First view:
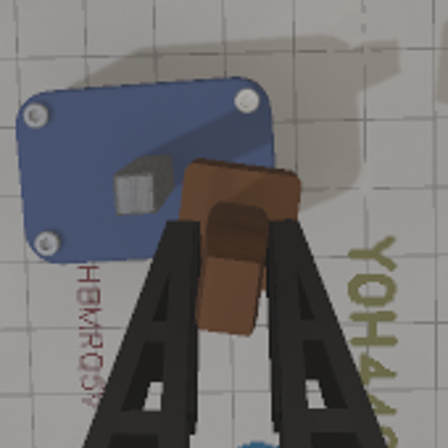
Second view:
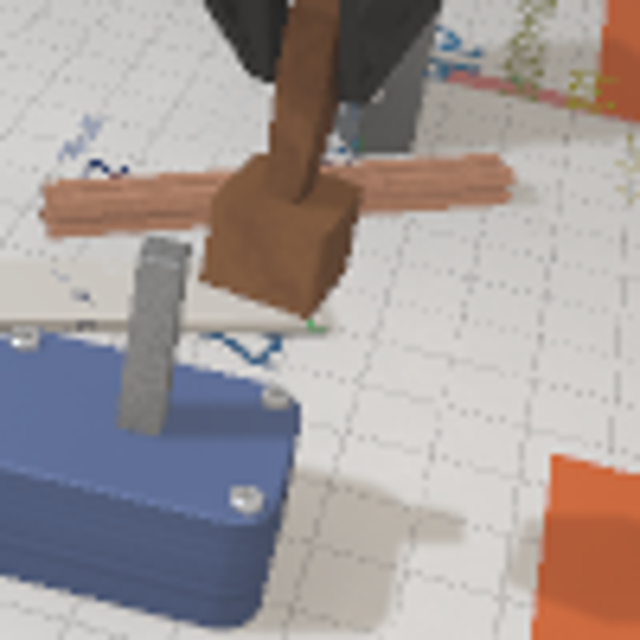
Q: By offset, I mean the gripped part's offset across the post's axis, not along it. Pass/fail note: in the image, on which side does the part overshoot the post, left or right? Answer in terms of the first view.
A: Right
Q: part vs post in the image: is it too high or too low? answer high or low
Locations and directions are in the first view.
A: low
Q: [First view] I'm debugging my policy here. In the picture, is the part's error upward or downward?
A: Downward
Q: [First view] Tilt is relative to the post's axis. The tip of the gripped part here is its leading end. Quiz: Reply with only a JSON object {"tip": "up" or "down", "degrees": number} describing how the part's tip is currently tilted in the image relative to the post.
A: {"tip": "down", "degrees": 3}
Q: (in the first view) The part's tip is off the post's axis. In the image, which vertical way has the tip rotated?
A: Down
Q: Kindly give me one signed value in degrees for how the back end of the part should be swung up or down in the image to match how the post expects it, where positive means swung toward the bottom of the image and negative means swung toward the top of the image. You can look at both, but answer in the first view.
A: +3°
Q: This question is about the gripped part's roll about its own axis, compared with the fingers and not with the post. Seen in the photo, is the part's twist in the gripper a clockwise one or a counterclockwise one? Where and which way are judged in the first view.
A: It's a clockwise twist.
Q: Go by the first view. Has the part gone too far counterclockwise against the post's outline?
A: No
